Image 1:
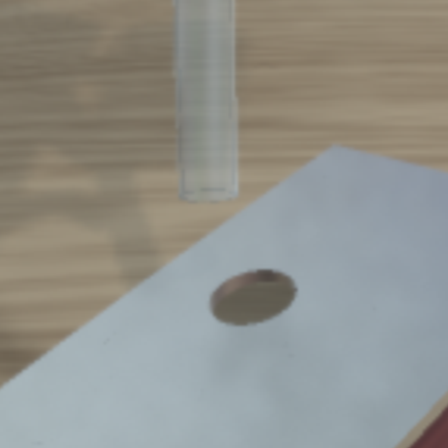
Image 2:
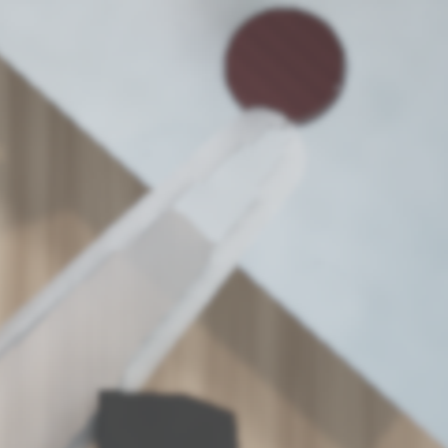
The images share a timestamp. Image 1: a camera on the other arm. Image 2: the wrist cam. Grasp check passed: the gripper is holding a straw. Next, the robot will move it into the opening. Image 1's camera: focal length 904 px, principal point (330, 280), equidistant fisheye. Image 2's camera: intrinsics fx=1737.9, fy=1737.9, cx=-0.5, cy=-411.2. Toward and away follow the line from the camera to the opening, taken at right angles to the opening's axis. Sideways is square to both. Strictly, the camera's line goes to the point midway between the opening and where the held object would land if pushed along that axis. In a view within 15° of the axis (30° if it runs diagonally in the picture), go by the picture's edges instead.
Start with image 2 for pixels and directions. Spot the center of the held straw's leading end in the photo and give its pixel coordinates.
(261, 155)

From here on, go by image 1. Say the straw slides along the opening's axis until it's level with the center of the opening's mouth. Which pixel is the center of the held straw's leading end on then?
(231, 282)

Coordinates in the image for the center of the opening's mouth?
(252, 296)

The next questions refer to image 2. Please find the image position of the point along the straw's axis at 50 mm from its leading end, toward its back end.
(130, 296)

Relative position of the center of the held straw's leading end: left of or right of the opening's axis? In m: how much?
Left, 0.005 m

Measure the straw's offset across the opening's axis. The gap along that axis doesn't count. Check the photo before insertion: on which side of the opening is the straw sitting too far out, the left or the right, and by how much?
The left, 5 mm

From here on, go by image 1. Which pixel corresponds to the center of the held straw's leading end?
(208, 195)

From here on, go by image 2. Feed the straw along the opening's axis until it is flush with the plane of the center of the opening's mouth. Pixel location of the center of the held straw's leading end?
(242, 98)

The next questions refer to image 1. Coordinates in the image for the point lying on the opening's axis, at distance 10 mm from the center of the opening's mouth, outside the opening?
(238, 241)

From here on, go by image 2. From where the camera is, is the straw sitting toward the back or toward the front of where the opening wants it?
back

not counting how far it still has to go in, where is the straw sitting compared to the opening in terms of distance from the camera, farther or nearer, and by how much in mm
farther, 2 mm

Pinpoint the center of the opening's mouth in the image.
(285, 67)

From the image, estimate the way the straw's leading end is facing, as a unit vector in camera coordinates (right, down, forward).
[0.33, 0.10, 0.94]

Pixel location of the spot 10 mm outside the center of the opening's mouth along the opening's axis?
(299, 100)

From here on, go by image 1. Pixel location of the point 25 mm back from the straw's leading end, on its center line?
(204, 23)

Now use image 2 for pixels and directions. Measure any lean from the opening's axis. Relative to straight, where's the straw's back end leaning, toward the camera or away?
It's leaning toward the camera.

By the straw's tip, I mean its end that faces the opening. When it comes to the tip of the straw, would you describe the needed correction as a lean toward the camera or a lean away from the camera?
Toward

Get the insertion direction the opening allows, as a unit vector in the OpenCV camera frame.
[0.02, -0.06, 1.00]
